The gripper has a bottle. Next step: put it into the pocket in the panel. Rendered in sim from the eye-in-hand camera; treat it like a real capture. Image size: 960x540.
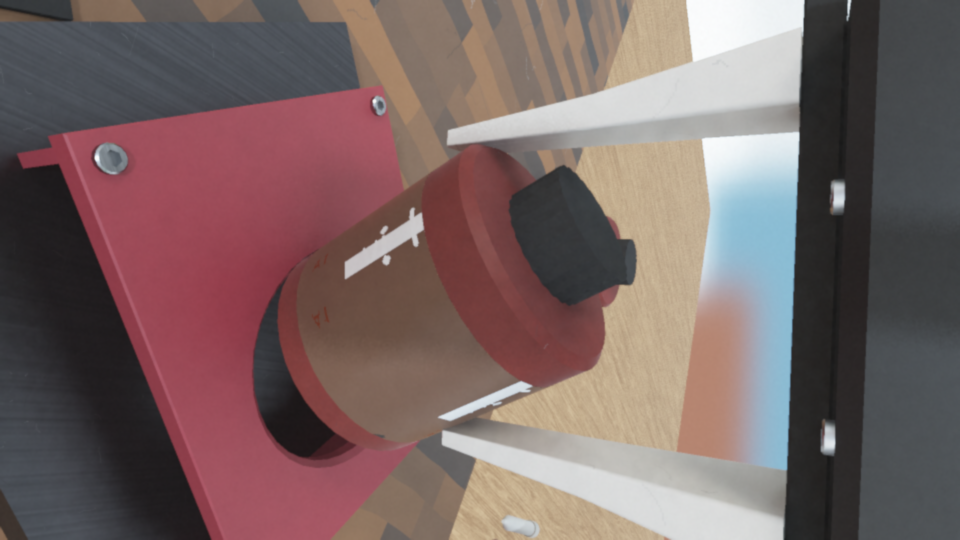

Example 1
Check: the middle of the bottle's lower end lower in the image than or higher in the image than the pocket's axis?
Higher

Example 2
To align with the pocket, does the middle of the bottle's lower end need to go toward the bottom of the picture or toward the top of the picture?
Down

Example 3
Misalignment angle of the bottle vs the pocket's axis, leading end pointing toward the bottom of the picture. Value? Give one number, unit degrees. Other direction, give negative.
27

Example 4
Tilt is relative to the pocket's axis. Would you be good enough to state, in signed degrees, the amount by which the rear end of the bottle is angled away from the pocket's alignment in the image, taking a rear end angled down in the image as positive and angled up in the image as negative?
-27°

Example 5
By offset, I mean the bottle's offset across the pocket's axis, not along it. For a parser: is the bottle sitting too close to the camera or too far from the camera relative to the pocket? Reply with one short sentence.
It is too close to the camera.

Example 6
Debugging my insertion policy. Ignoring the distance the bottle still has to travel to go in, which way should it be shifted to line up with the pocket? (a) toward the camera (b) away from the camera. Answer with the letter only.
b

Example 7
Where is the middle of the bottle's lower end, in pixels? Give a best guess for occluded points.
[362, 348]

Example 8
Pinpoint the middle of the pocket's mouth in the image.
[345, 353]

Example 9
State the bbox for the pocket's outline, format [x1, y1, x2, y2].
[258, 249, 408, 461]

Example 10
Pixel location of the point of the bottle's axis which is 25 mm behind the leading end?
[434, 308]

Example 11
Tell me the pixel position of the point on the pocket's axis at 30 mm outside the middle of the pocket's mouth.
[434, 365]

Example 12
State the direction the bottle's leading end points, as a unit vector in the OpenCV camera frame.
[-0.79, 0.44, 0.43]

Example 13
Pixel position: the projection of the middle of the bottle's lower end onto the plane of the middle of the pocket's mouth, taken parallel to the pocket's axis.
[328, 344]

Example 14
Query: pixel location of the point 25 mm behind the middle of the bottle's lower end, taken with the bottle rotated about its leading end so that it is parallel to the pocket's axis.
[442, 358]

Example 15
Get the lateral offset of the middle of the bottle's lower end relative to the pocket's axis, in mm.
7
